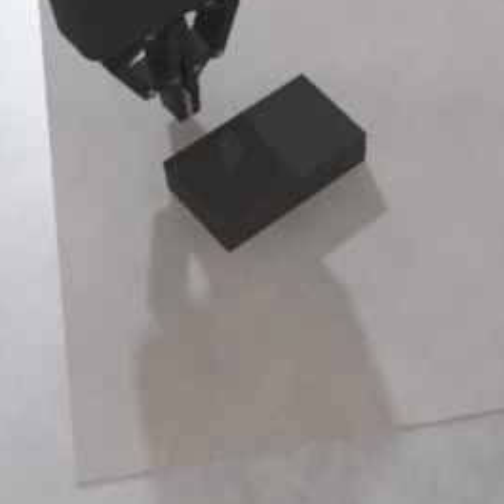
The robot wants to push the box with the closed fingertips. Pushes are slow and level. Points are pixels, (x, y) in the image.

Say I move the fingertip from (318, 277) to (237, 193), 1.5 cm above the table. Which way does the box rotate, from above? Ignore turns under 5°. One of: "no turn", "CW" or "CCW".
CW
